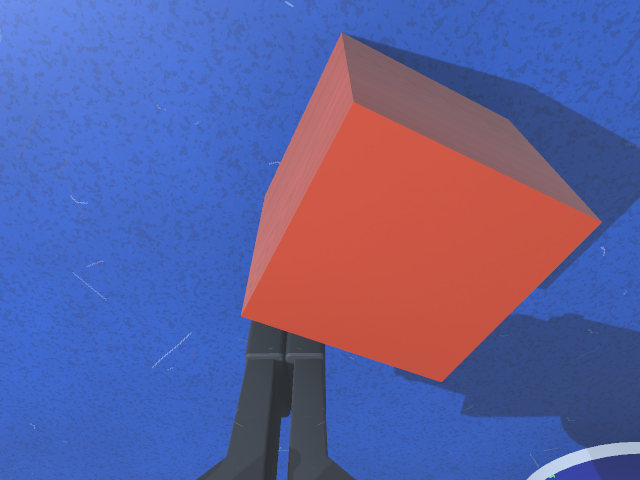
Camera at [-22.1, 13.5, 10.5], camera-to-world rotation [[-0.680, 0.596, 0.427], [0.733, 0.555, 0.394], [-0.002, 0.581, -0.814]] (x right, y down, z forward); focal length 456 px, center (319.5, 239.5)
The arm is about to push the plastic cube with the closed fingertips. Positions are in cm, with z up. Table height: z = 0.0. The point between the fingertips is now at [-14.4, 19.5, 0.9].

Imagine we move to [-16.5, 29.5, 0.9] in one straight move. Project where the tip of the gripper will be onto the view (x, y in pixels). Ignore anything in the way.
[539, 423]

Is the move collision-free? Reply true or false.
true

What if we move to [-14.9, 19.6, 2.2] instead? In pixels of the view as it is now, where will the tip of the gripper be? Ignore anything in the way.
[306, 347]

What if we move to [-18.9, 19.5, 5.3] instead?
[447, 369]

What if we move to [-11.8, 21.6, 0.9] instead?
[287, 391]
